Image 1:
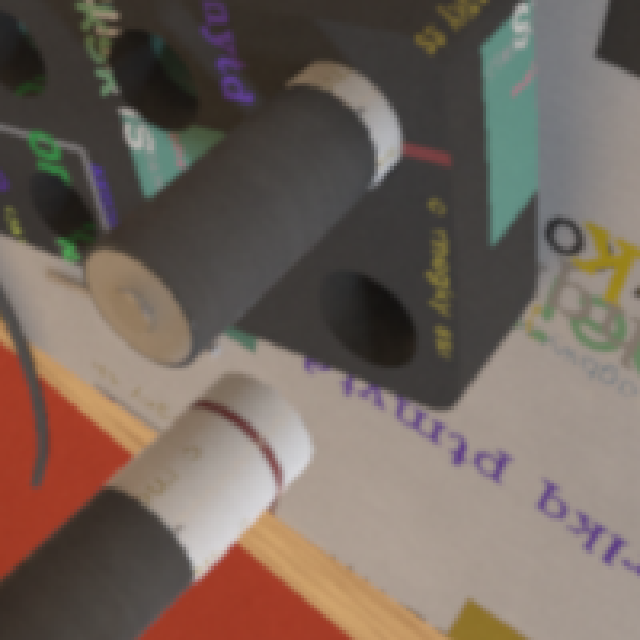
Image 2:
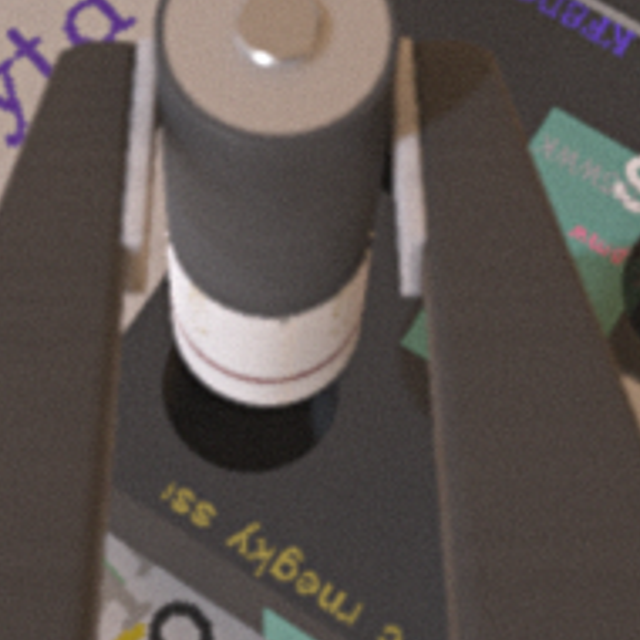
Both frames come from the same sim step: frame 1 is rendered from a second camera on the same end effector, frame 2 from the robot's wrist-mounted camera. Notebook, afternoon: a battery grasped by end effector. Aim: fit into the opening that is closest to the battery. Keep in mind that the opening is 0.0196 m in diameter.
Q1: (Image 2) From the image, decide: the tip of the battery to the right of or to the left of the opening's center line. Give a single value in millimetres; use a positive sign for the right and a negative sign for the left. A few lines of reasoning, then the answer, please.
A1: Tip at (267,314), opening at (251,384)
Gap along the axis ≈ 27.5 mm
Pushed straight in, it lands at (268,394)
Its miss has a component of 16.5 px to the right
Scale that way ≈ 9.16 px/mm
Offset = 16.5 / 9.16 = 1.8 mm
So: +1.8

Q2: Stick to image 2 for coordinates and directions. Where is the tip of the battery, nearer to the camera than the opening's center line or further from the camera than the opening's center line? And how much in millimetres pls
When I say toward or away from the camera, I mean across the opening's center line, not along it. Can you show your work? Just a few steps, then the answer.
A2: Image 2: tip at (267,314), opening at (251,384)
Image 1: tip at (263,420), opening at (366,320)
Let g be the gap along the axis, d the offset away from image 2's camera, and s the offset to the right in image 2
s ≈ 1.8 mm
In image 2 it looks 6.7 mm out along the axis: 0.29 g + 0.96 d - 0.01 s = 6.7
In image 1 it looks 20.9 mm out along the axis: 0.8 g + 0.56 d - 0.22 s = 20.9
Solving: g = 27.5 mm, d = -1.3 mm
So: 1.3 mm nearer

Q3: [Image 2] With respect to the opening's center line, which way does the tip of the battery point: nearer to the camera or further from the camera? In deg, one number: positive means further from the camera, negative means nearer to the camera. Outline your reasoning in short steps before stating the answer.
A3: If it were straight, the battery would be seen about 18° from end-on
It's seen about 18° from end-on
Its tail end leans 18 - 18 = 0°
So: 0

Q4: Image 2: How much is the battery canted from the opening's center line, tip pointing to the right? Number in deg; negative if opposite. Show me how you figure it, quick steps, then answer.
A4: Tip at (267,314)
50 mm back along its center line: (274,111)
If it were straight, that would be at (264,112)
The difference has a component of 9.5 px to the right
At about 12.66 px/mm, that's 9.5 / 12.66 = 0.8 mm
Its tail end leans asin(0.8 / 50) = 1° that way, so its tip points to the left
So: -1
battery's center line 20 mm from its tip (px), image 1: (173,509)
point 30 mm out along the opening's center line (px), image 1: (255,441)
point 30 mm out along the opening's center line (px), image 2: (248,294)
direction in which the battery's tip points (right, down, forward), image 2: [-0.01, 0.46, 0.89]
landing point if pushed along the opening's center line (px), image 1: (365,310)

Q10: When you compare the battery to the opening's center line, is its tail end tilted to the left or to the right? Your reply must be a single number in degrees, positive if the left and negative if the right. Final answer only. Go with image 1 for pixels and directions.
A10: +1

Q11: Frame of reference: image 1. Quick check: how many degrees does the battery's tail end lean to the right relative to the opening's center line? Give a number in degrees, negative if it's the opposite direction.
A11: -1
